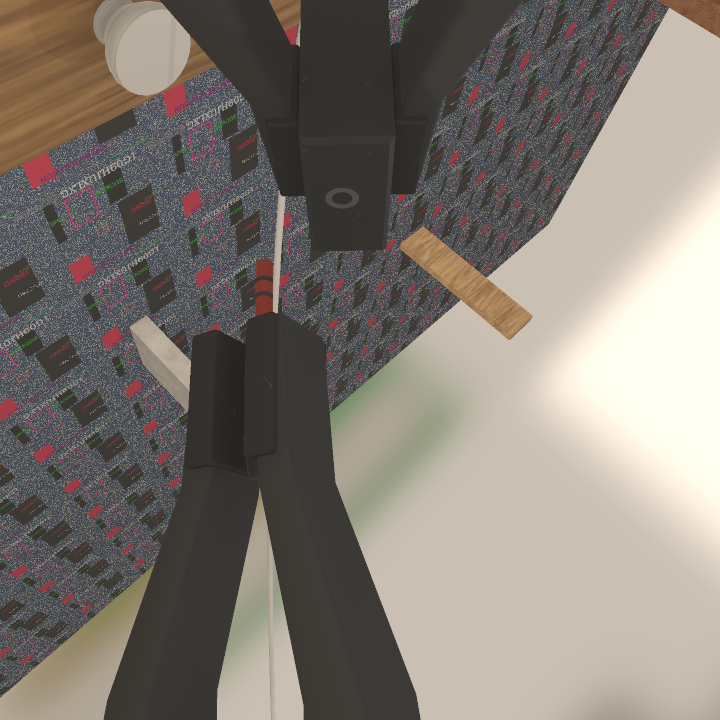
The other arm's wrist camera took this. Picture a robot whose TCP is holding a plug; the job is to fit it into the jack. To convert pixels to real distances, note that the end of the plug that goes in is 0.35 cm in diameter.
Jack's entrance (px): (342, 198)
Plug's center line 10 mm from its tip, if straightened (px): (263, 305)
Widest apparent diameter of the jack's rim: 20 px
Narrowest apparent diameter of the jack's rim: 12 px
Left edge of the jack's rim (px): (331, 197)
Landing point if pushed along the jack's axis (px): (266, 224)
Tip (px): (264, 261)
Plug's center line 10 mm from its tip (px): (264, 305)

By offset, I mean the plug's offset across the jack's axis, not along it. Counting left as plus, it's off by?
15 mm

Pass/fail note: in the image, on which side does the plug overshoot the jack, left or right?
Left

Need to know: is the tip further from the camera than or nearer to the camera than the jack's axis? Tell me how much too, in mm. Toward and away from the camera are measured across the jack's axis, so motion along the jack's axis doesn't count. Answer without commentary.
10 mm further
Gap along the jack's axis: 9 mm
